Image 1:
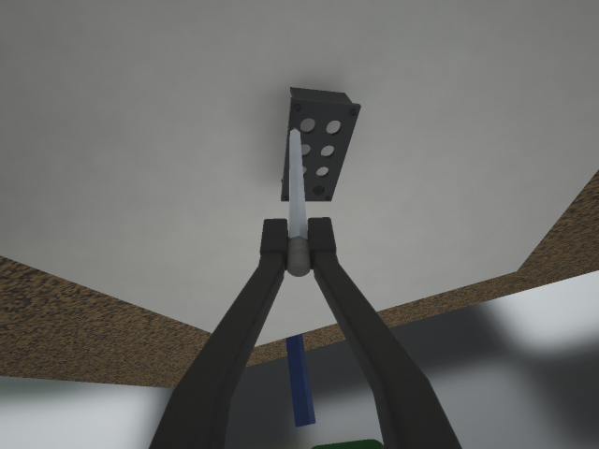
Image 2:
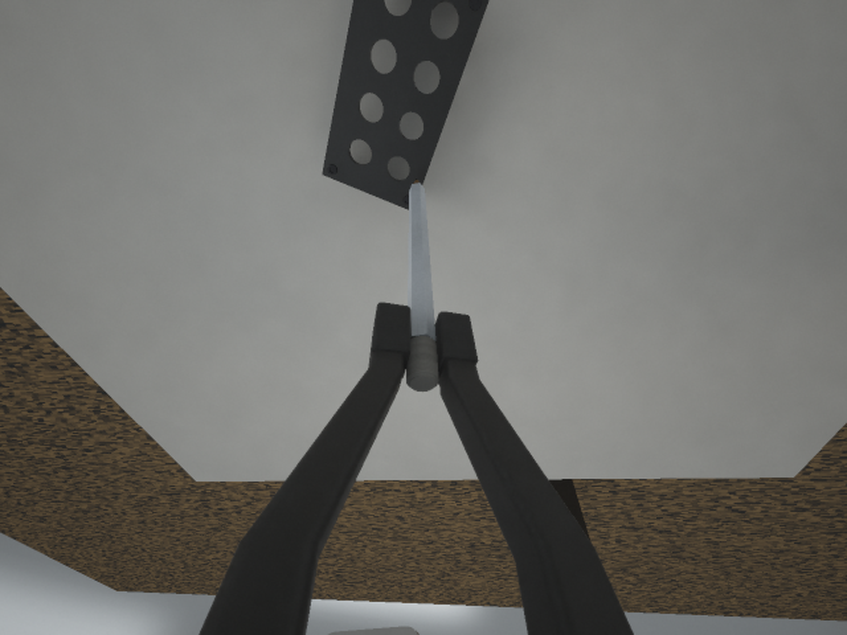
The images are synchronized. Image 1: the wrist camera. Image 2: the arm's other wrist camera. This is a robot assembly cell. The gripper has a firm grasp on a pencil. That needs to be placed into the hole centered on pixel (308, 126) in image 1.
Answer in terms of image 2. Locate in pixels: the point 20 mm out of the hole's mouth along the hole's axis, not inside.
(392, 177)

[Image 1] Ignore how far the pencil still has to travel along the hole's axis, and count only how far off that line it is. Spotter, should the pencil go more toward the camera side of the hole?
No

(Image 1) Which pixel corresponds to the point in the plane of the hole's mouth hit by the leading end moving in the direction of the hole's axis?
(294, 125)

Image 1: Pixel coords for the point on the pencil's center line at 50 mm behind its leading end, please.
(295, 154)

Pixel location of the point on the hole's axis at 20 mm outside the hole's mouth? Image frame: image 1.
(312, 138)

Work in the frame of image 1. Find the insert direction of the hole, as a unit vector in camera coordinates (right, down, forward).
[-0.16, -0.75, 0.65]

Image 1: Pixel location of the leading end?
(294, 126)

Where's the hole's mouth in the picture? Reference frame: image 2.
(398, 169)

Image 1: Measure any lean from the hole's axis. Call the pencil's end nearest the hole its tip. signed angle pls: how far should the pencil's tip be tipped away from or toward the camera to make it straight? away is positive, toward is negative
-8°

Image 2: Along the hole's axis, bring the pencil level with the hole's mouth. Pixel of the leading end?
(417, 178)

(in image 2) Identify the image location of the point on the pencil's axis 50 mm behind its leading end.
(417, 218)

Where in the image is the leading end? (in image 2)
(416, 179)

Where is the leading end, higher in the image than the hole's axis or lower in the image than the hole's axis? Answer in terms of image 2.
lower

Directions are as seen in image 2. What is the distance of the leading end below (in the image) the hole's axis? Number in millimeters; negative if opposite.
4.8
